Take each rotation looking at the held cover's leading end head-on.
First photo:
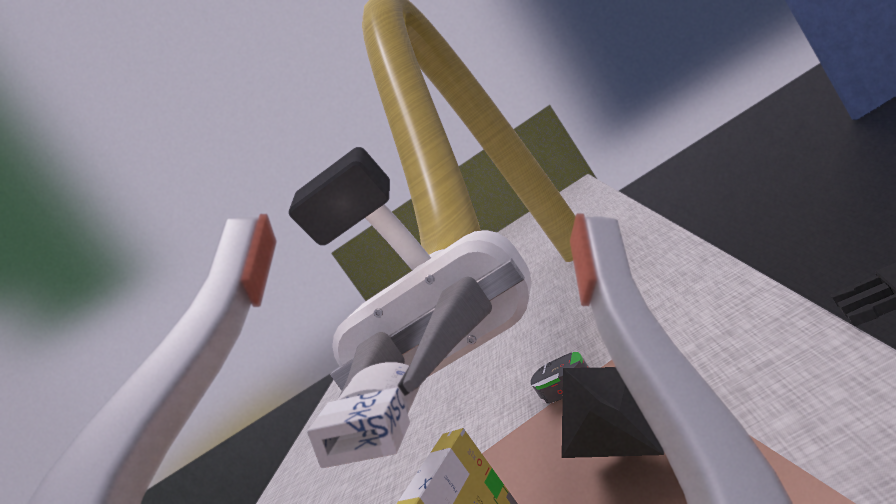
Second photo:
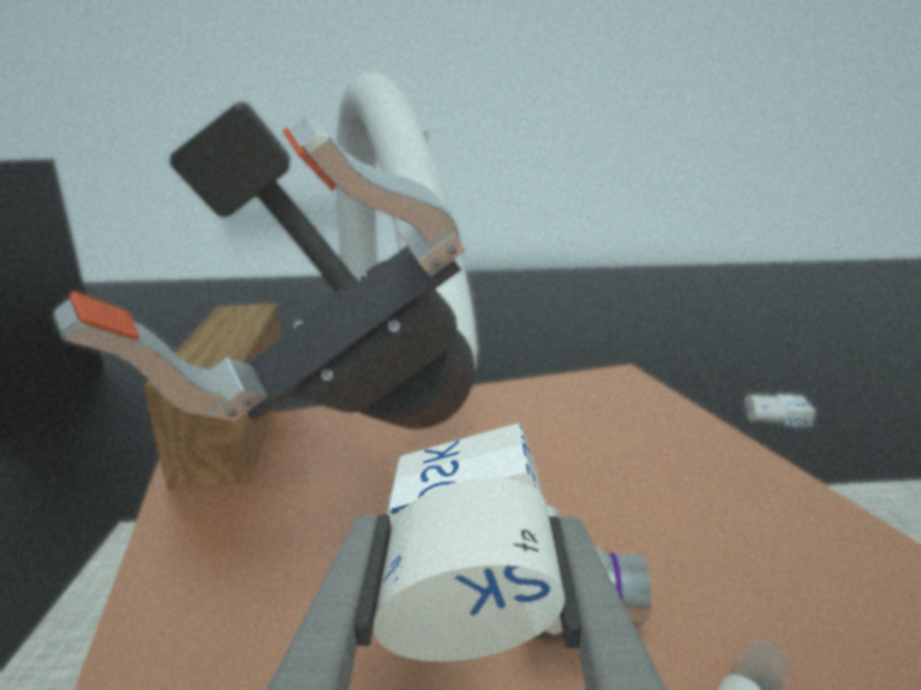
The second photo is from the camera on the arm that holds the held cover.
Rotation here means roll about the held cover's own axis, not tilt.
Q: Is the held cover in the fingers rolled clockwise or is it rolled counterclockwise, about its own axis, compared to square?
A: clockwise

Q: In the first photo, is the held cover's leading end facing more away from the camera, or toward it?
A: toward
